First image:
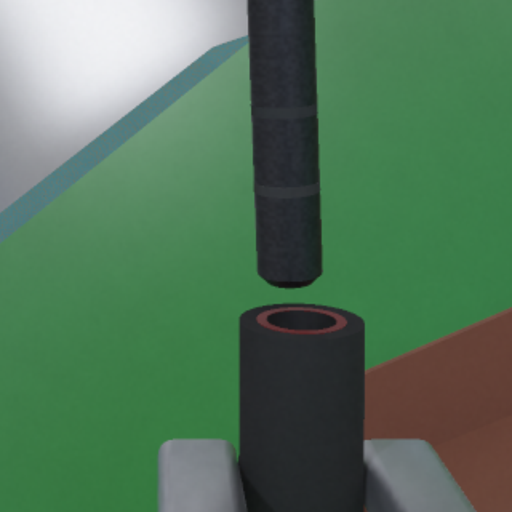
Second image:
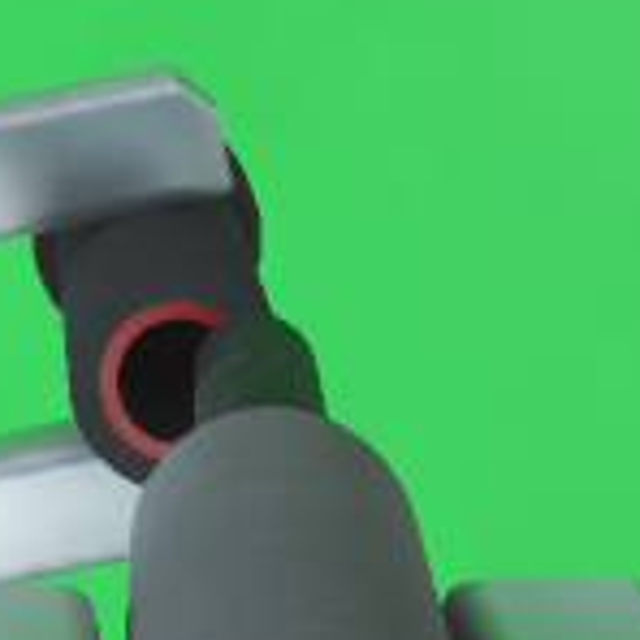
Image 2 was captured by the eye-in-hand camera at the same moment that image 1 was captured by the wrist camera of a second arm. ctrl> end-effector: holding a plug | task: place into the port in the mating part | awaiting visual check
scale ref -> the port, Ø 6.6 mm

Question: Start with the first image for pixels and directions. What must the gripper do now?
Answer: Swing the plug's tail end 2.1° right and 3.5° farther from the camera, pivoting on its leading end. Move the plug 1.1 mm right and 3.8 mm closer to the camera. Then guide it straight in.
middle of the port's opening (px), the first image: (301, 320)
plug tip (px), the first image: (290, 281)
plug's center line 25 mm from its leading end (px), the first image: (281, 25)
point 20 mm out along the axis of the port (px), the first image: (302, 107)
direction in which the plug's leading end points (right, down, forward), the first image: [0.04, 1.00, 0.09]
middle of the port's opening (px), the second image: (179, 381)
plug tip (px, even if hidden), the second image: (255, 370)
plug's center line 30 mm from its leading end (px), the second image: (275, 554)
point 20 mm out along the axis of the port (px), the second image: (208, 508)
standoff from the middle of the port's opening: 2.7 mm
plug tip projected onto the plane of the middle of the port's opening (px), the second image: (250, 356)
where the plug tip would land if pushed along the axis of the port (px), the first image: (290, 308)
